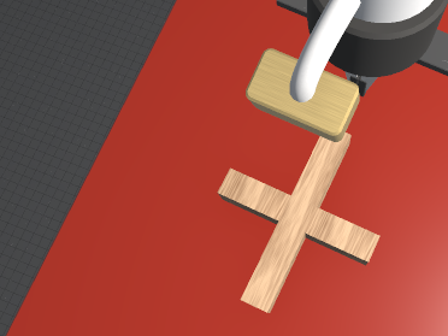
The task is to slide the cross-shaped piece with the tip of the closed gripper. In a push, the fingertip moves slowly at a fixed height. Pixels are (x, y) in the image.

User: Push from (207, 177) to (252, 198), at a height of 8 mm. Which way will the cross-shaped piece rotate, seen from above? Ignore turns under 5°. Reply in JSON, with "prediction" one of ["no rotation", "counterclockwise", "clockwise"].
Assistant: {"prediction": "no rotation"}
